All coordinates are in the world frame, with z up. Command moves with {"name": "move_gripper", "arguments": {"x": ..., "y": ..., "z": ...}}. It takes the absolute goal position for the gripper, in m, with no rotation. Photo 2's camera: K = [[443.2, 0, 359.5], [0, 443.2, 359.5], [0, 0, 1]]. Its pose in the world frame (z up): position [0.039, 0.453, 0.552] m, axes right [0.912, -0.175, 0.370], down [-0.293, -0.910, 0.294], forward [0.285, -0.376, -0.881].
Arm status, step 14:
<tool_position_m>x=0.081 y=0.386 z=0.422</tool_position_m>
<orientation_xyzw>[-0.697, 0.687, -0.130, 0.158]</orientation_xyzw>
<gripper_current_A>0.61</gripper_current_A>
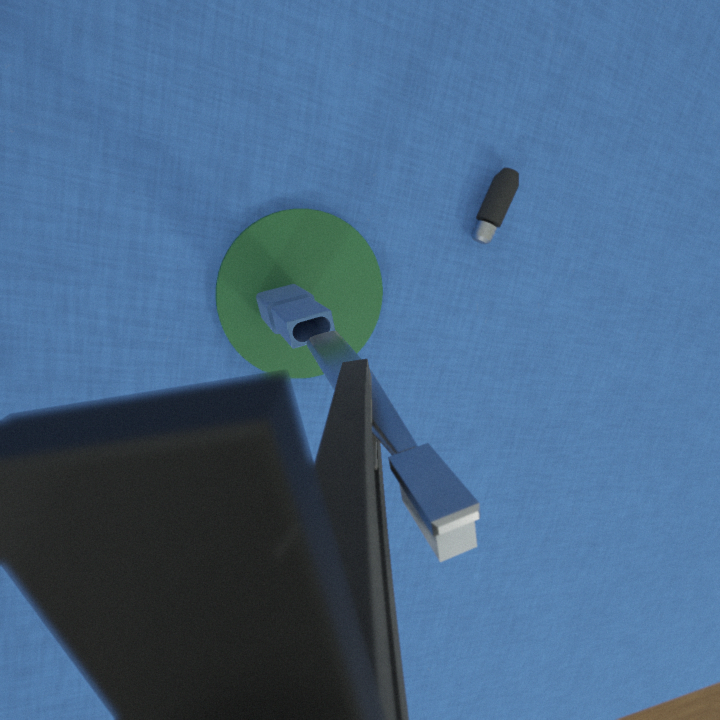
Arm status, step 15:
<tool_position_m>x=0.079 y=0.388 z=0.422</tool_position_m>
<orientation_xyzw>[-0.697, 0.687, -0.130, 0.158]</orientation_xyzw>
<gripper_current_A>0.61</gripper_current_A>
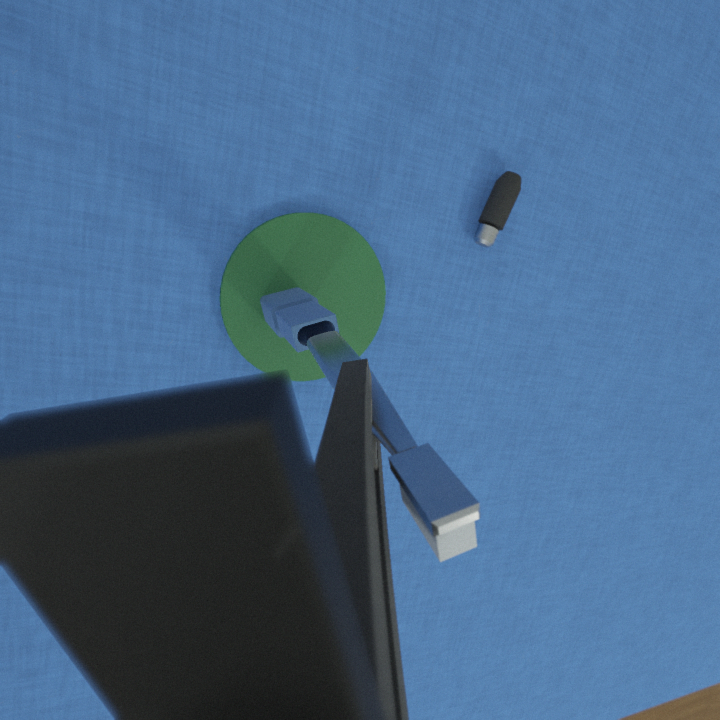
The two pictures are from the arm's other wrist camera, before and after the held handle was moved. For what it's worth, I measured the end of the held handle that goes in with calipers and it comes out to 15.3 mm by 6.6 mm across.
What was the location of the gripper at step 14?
x=0.081 y=0.386 z=0.422
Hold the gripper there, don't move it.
{"name": "move_gripper", "arguments": {"x": 0.079, "y": 0.388, "z": 0.422}}
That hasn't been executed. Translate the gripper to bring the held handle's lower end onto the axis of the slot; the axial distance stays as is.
{"name": "move_gripper", "arguments": {"x": 0.079, "y": 0.388, "z": 0.422}}
